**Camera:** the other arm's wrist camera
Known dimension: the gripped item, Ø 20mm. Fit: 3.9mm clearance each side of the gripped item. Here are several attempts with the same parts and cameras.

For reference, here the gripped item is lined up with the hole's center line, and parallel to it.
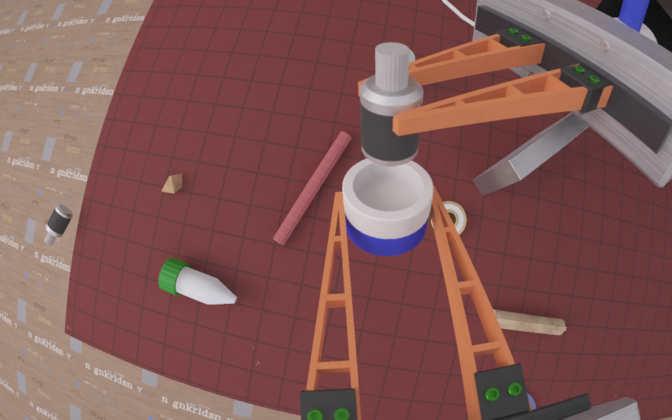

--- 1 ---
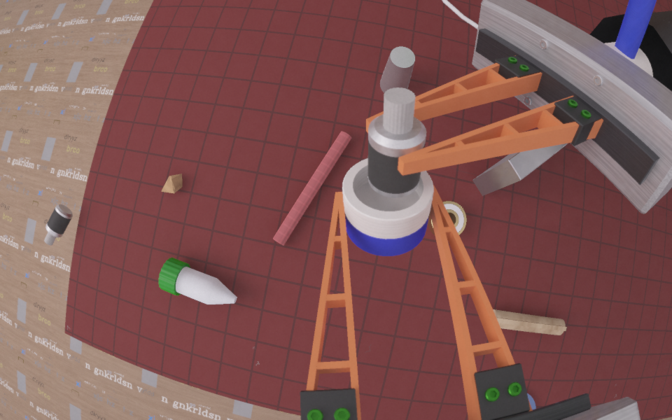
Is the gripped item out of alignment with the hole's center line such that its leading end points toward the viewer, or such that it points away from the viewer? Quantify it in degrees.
Away, 2°

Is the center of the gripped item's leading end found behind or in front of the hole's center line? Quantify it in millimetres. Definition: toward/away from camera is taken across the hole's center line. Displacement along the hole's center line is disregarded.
Behind, 1 mm
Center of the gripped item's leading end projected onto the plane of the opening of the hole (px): [393, 182]

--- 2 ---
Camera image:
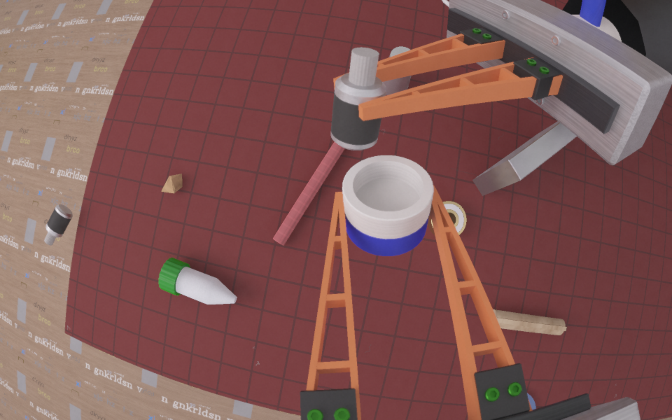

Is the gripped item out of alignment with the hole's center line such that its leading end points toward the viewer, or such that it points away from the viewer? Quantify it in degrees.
Toward, 4°

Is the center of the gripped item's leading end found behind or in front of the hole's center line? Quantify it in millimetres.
Behind, 22 mm
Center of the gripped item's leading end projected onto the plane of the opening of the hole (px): [354, 148]

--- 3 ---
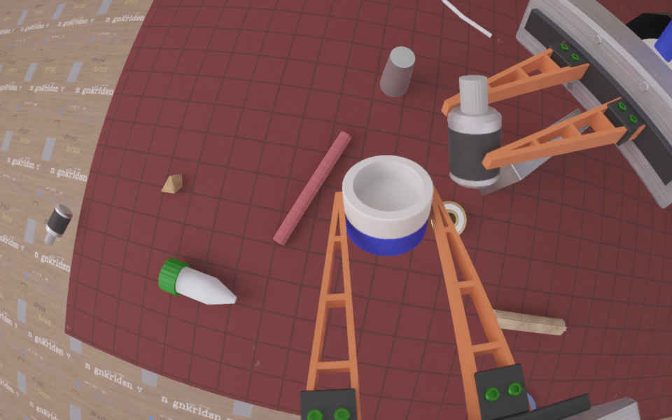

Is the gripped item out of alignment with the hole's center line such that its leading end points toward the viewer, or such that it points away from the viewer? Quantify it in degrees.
Toward, 16°
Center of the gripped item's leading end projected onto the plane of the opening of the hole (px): [472, 185]

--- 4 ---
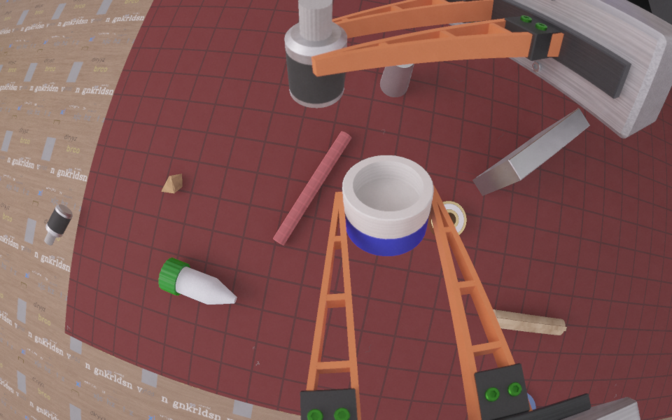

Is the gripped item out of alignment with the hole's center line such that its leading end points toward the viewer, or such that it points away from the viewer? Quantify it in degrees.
Away, 15°

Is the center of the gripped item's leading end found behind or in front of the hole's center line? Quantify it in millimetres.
Behind, 19 mm
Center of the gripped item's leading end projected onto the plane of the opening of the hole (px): [324, 156]

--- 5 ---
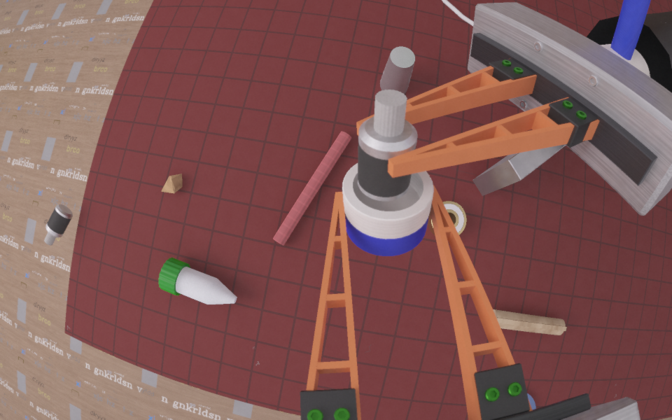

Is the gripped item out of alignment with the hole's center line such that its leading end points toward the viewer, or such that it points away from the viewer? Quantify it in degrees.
Away, 1°

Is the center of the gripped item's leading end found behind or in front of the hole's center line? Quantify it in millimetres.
In front, 1 mm
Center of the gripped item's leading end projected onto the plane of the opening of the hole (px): [383, 186]

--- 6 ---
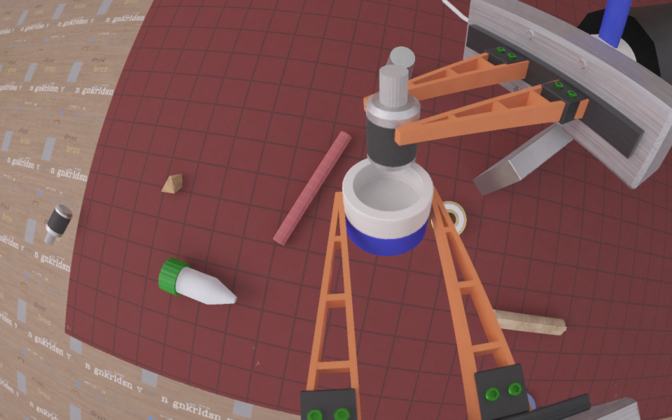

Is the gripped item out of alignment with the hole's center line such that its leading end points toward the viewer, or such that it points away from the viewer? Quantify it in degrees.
Toward, 1°

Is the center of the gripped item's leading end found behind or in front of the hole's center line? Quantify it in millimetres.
Behind, 12 mm
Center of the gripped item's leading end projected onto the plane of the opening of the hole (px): [391, 163]

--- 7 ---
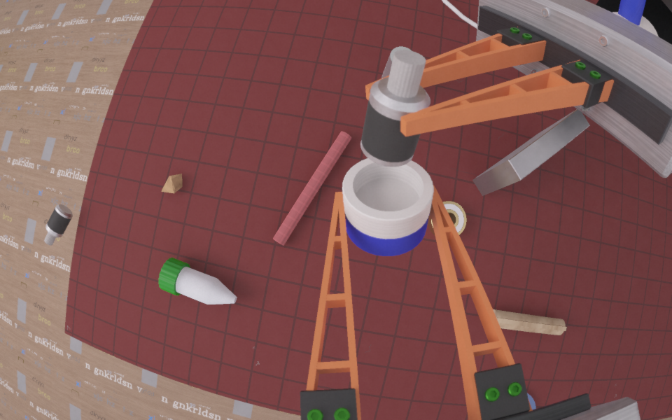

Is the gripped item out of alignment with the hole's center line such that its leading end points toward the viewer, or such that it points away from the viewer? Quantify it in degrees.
Away, 1°

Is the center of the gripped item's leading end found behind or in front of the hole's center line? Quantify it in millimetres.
Behind, 4 mm
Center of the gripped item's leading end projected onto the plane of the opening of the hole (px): [385, 177]
